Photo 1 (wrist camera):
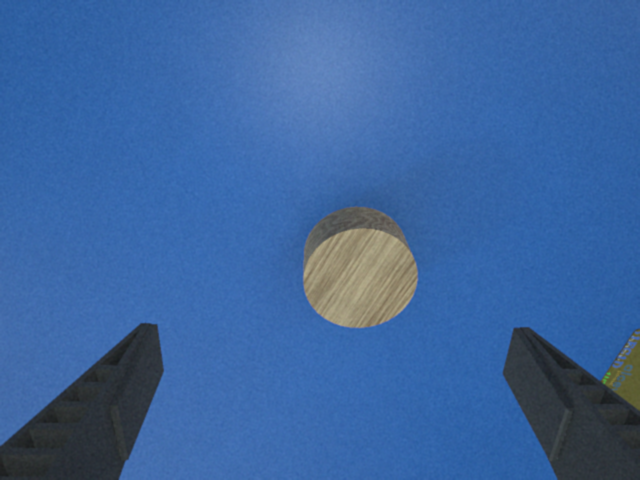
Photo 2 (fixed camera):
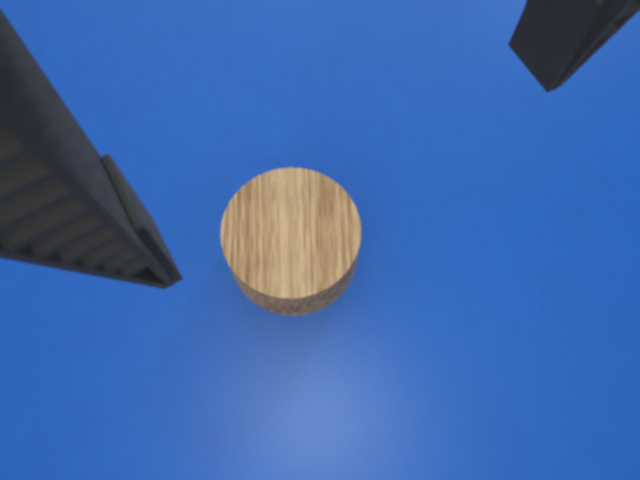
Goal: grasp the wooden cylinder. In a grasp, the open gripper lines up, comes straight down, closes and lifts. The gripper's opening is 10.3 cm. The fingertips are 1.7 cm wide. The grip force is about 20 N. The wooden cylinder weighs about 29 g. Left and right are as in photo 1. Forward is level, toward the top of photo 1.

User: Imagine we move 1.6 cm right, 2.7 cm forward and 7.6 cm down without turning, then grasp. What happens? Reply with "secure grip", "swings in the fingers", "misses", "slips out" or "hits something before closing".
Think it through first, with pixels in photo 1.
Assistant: Open fingertips: (241, 178) and (487, 183)
Their height above the table: 1.4 cm
Way in: clear.
Between the pads: nothing. They close 0.8 cm to the side of it.
Answer: misses
